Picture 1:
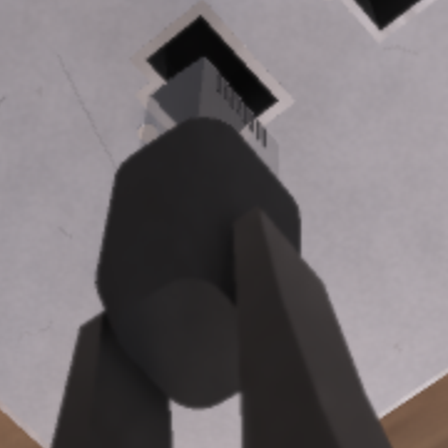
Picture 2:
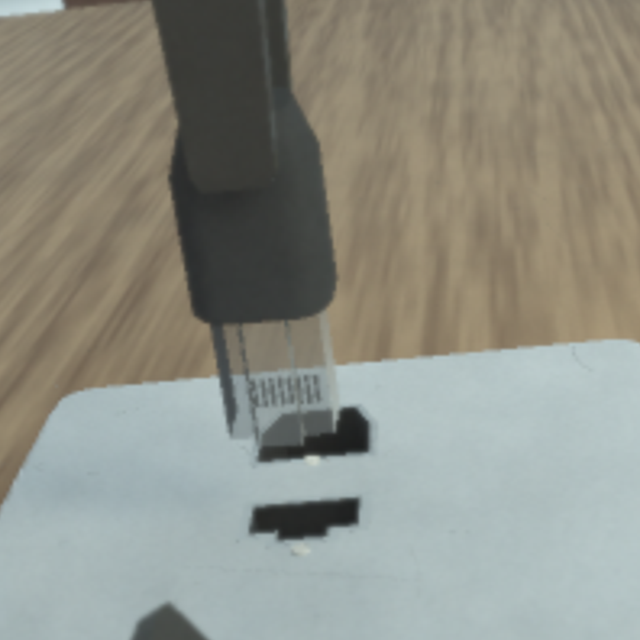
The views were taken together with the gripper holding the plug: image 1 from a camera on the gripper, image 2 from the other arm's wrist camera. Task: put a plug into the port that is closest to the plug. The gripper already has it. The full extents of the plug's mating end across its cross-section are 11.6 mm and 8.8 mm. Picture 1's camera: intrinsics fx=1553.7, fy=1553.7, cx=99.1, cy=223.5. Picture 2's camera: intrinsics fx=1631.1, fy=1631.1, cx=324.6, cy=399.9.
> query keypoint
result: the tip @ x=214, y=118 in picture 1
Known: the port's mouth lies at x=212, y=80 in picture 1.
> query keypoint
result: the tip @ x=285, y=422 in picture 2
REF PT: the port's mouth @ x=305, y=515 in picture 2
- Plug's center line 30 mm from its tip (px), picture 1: x=198, y=296
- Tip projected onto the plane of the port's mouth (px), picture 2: x=298, y=514
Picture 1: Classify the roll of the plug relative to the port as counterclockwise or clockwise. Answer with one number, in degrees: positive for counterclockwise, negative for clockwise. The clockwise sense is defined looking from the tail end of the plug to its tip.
-3
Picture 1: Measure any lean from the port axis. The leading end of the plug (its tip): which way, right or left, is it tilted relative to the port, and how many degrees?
Right, 5°
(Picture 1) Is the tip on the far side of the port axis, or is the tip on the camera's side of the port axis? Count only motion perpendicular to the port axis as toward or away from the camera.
Camera's side
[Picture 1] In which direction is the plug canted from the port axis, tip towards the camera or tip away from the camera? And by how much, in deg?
Towards, 3°
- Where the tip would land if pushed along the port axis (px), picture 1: x=210, y=72
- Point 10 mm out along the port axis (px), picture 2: x=293, y=434
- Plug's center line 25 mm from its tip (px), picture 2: x=252, y=210
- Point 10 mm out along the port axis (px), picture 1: x=216, y=120
